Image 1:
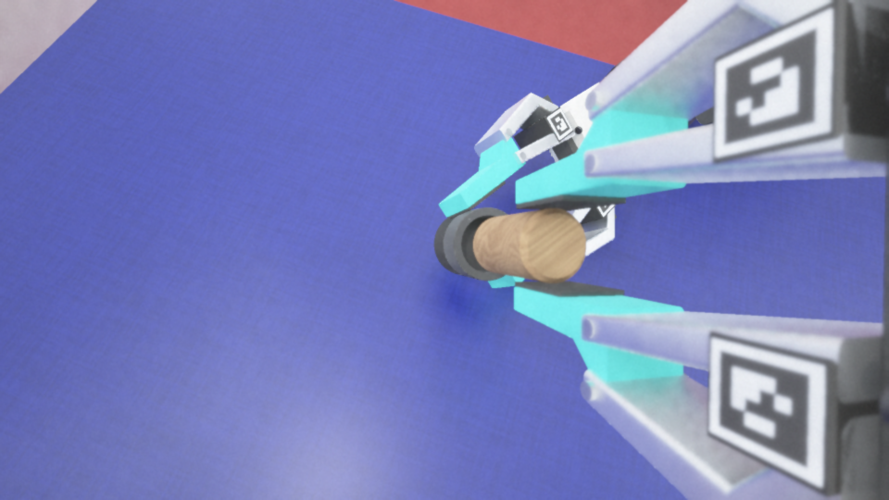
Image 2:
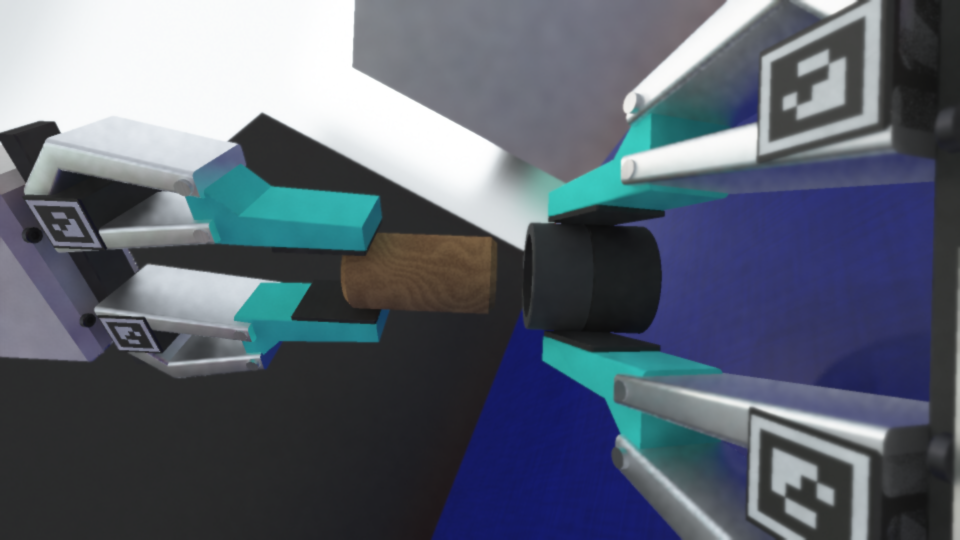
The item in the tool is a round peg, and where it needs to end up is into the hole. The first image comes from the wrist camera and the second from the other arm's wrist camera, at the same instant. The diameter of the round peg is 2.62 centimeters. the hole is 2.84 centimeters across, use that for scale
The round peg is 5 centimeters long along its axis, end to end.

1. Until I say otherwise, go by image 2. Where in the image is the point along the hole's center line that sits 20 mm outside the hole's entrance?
(468, 273)
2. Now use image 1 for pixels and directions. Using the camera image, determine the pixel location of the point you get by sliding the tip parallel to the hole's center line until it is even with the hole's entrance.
(489, 244)
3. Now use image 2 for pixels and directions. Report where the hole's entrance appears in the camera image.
(527, 275)
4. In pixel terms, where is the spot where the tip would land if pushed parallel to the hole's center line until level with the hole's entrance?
(527, 276)
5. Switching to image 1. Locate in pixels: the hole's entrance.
(488, 244)
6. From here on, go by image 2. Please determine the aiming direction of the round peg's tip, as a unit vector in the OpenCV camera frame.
[1.00, 0.04, -0.03]
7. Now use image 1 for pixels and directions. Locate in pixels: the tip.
(498, 245)
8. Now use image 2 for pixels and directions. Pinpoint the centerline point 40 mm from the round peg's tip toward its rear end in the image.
(379, 270)
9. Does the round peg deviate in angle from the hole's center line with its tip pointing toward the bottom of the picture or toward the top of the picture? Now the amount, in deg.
0 degrees
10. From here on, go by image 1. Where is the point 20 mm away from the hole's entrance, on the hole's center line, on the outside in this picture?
(506, 244)
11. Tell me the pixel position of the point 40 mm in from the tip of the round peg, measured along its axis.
(542, 245)
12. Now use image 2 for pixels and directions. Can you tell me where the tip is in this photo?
(495, 275)
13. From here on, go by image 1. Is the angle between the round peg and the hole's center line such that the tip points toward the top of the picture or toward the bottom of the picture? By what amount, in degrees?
0 degrees
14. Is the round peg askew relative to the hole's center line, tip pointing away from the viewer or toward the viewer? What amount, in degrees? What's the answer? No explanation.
0 degrees
